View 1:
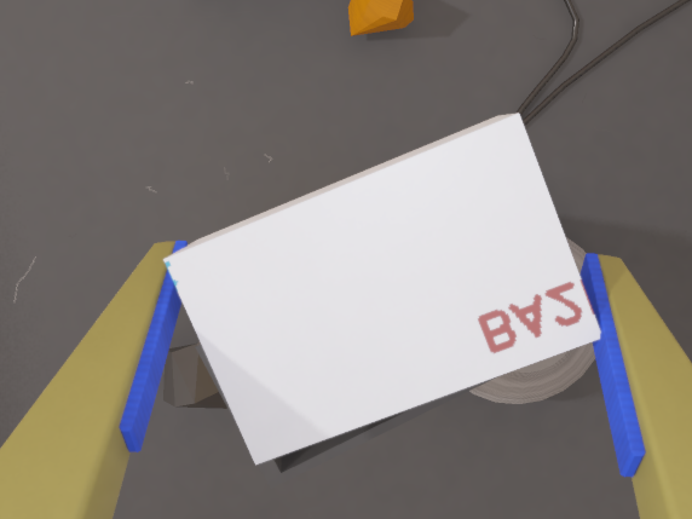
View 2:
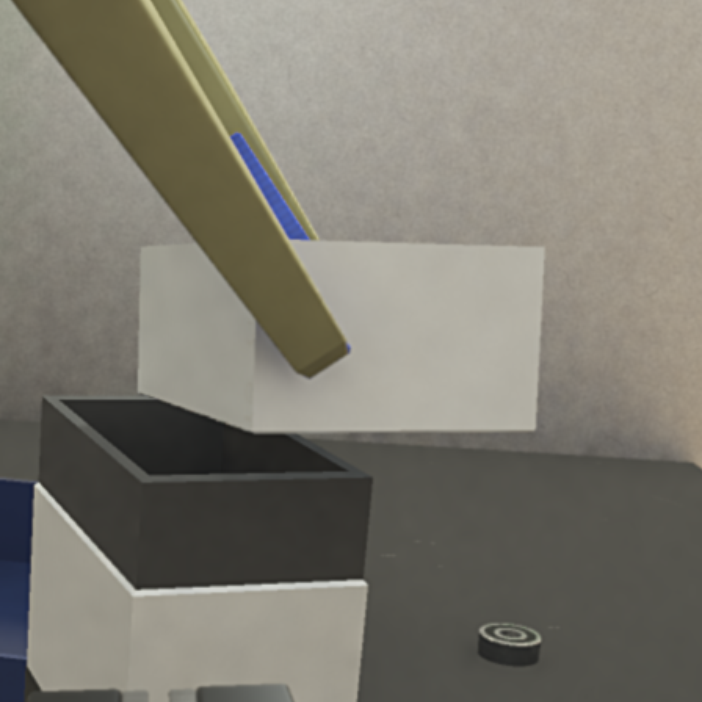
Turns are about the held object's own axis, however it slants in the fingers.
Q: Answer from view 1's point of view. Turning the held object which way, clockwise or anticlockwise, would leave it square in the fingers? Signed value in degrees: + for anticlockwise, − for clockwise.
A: -24
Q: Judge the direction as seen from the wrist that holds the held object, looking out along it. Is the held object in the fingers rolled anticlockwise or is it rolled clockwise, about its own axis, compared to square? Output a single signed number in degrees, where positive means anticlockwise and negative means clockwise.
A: 24
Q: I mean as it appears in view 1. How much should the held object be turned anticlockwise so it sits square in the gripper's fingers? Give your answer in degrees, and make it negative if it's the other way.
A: -24
